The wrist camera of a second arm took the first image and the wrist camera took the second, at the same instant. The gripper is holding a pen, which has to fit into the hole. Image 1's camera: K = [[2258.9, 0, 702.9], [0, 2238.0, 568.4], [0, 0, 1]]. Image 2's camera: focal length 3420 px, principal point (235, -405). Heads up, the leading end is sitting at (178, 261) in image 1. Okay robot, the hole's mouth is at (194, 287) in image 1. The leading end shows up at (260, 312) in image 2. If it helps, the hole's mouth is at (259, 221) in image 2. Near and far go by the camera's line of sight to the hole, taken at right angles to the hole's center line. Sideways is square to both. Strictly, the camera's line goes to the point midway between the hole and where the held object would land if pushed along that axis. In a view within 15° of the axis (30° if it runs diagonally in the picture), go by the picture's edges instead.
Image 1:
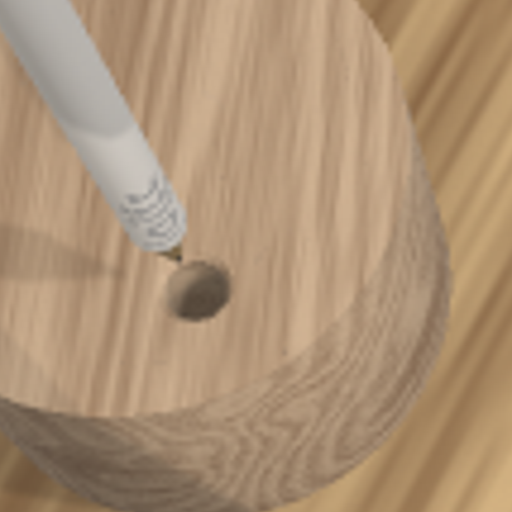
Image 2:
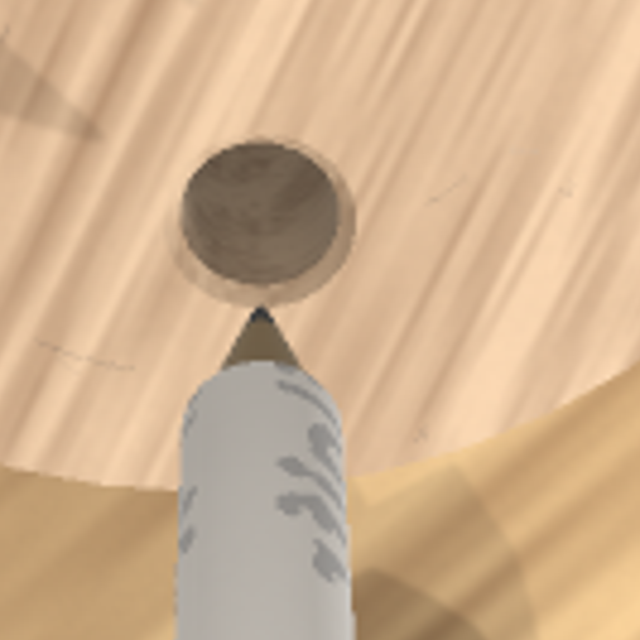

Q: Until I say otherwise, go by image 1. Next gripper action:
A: It's lined up and straight, so push it straight in.

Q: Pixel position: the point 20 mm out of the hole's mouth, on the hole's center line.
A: (155, 220)

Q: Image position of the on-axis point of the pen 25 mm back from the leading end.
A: (125, 170)

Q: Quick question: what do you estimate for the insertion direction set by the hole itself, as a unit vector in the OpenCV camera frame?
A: [0.01, 0.27, 0.96]

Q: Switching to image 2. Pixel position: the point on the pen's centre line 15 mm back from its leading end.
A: (262, 485)

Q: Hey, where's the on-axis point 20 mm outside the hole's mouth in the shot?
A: (261, 437)

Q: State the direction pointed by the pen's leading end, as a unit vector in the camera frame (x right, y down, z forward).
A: [0.00, -0.30, 0.96]

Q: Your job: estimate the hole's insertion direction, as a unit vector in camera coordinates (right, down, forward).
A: [0.00, -0.30, 0.95]

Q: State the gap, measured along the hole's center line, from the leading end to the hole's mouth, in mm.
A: 8.6

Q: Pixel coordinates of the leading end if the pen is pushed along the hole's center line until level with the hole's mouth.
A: (259, 225)

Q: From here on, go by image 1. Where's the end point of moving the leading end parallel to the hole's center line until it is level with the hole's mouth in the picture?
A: (195, 289)
